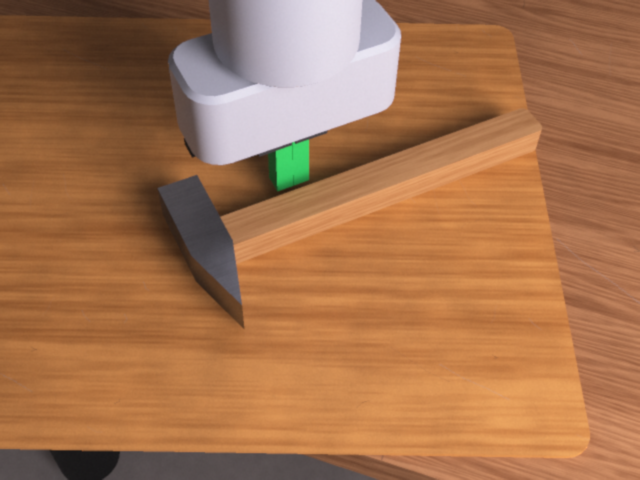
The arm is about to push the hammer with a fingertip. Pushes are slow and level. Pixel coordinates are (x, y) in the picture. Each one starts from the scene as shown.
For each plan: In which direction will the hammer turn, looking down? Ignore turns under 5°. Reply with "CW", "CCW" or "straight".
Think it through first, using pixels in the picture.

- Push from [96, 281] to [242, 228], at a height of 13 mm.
Center of mass: [228, 233]
Looking along the push, its line passes 1 mm right of the center of mass.
That leaves almost no lever to turn it.
Answer: straight

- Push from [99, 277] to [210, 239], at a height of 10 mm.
Center of mass: [228, 233]
Looking along the push, its line passes 1 mm left of the center of mass.
That leaves almost no lever to turn it.
Answer: straight

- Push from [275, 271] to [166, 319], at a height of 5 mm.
Center of mass: [228, 233]
Looking along the push, its line passes 32 mm left of the center of mass.
Pushing on the left turns it clockwise.
Answer: CW

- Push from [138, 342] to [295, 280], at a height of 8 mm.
Center of mass: [228, 233]
Looking along the push, its line passes 43 mm right of the center of mass.
Pushing on the right turns it counterclockwise.
Answer: CCW

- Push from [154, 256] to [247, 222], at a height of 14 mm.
Center of mass: [228, 233]
Looking along the push, its line passes 1 mm left of the center of mass.
That leaves almost no lever to turn it.
Answer: straight

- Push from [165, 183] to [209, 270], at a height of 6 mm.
Center of mass: [228, 233]
Looking along the push, its line passes 18 mm right of the center of mass.
Pushing on the right turns it counterclockwise.
Answer: CCW

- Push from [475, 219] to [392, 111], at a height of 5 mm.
Center of mass: [228, 233]
Looking along the push, its line passes 135 mm right of the center of mass.
Pushing on the right turns it counterclockwise.
Answer: CCW

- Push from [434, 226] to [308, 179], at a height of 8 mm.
Center of mass: [228, 233]
Looking along the push, its line passes 59 mm right of the center of mass.
Pushing on the right turns it counterclockwise.
Answer: CCW
